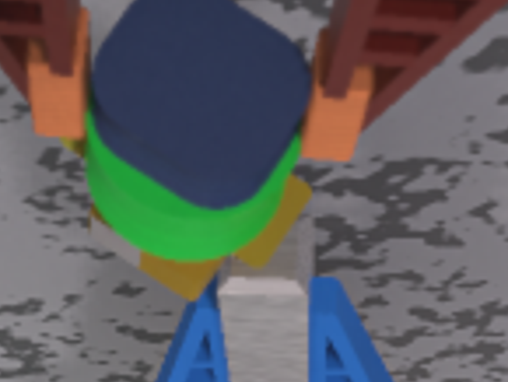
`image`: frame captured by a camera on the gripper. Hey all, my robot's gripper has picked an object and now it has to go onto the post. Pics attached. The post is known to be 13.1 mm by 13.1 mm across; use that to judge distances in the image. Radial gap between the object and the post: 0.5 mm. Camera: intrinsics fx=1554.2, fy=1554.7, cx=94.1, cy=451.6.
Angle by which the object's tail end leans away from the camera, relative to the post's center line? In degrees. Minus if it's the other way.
-10
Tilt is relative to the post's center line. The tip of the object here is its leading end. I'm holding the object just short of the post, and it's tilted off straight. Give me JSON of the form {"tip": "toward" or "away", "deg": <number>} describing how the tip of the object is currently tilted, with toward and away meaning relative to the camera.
{"tip": "away", "deg": 10}
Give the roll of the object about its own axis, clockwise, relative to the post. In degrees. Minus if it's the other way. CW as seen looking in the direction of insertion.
28
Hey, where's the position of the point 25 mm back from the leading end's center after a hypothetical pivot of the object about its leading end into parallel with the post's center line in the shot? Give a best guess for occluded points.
(159, 135)
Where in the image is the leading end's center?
(175, 218)
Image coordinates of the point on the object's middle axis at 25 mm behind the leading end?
(186, 162)
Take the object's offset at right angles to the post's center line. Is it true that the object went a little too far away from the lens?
Yes
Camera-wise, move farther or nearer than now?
Nearer
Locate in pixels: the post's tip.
(265, 248)
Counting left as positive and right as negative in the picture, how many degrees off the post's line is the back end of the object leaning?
-7°
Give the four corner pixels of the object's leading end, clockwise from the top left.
(157, 132), (264, 201), (193, 305), (86, 235)
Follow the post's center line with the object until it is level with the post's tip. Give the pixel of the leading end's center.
(176, 224)
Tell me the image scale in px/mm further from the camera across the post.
6.3
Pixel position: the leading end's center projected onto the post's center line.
(264, 241)
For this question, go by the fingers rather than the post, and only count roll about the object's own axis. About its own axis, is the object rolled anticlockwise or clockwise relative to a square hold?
Clockwise
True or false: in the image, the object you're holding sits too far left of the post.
True
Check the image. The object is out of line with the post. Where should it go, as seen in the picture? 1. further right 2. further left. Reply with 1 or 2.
1
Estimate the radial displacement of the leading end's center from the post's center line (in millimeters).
13.6 mm
